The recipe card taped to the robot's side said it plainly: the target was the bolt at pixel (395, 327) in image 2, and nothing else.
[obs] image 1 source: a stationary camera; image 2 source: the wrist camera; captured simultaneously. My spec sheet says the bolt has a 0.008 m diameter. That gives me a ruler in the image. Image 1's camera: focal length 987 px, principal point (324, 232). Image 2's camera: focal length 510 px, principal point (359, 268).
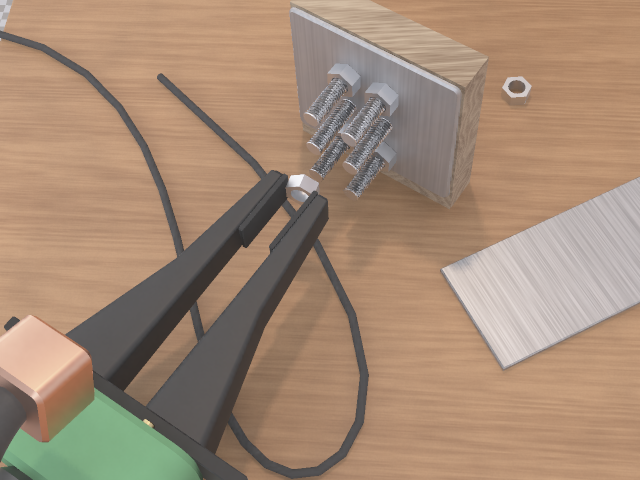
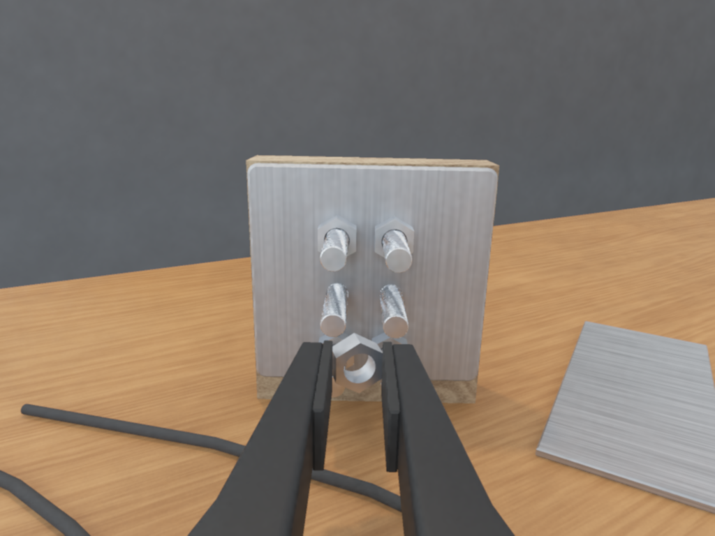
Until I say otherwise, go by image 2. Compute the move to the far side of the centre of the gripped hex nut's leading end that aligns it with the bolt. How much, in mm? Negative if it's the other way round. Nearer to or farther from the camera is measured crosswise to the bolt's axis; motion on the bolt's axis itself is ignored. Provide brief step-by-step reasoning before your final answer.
Image 2: leading end at (353, 357), bolt at (395, 327)
Image 1: leading end at (305, 183), bolt at (349, 168)
Let g be the gap along the axis, d the offset away from image 2's camera, and s the offset to the right in image 2
s ≈ -12.7 mm
In image 2 it looks 6.5 mm out along the axis: 0.41 g + 0.91 d + 0.09 s = 6.5
In image 1 it looks 16.9 mm out along the axis: 0.89 g + 0.41 d - 0.2 s = 16.9
Solving: g = 15.5 mm, d = 1.4 mm
Answer: -1.4
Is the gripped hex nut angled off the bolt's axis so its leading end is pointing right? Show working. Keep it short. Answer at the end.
Leading end at (353, 357)
10 mm back along its center line: (362, 374)
If it were straight, that would be at (352, 375)
The difference has a component of 10.1 px right
At about 3.87 px/mm, that's 10.1 / 3.87 = 2.6 mm
Its tail end leans asin(2.6 / 10) = 15° that way, so its leading end points left
Answer: No
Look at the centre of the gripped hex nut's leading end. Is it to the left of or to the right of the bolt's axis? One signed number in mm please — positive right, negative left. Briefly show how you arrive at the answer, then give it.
Leading end at (353, 357), bolt at (395, 327)
Gap along the axis ≈ 15.5 mm
Pushed straight on, it lands at (354, 333)
Its miss has a component of 41.8 px left
Scale that way ≈ 3.28 px/mm
Offset = 41.8 / 3.28 = 12.7 mm
Answer: -12.7
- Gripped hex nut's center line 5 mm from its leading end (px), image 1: (301, 192)
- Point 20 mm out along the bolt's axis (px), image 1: (323, 201)
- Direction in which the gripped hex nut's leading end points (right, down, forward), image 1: [0.33, -0.81, 0.48]
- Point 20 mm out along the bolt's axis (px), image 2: (400, 358)
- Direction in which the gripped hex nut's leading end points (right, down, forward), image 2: [-0.25, -0.28, 0.92]
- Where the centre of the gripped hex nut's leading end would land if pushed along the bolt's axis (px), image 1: (325, 158)
